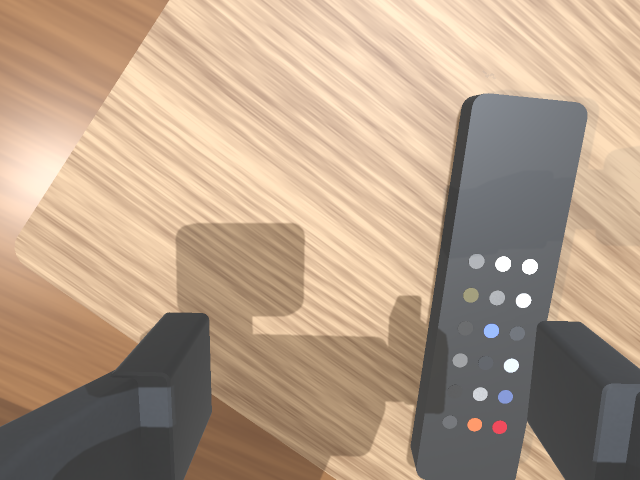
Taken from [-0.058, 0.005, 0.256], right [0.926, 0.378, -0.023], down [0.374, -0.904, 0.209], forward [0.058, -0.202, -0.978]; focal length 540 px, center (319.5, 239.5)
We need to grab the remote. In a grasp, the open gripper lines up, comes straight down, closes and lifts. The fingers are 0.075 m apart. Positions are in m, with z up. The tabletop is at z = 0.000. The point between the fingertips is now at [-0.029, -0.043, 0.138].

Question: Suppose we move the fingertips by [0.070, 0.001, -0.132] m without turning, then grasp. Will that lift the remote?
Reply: Yes

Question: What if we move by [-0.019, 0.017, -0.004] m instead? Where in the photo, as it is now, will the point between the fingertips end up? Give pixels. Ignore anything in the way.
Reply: [321, 272]

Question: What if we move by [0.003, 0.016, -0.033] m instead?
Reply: [392, 276]

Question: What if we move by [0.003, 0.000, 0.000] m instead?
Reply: [382, 374]

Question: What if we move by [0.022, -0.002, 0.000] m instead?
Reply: [451, 410]
